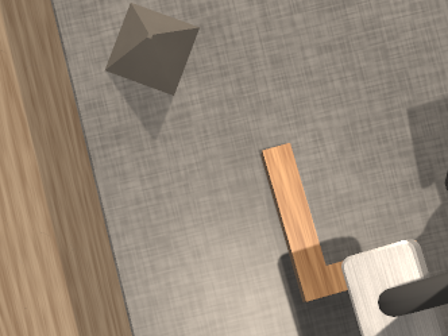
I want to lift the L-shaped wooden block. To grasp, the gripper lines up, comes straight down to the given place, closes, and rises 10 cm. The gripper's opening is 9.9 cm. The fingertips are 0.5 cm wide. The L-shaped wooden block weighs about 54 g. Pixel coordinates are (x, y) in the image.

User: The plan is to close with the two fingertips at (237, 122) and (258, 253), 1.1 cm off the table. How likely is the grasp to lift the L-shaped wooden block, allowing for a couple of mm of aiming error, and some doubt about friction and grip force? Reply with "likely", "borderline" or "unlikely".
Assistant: unlikely
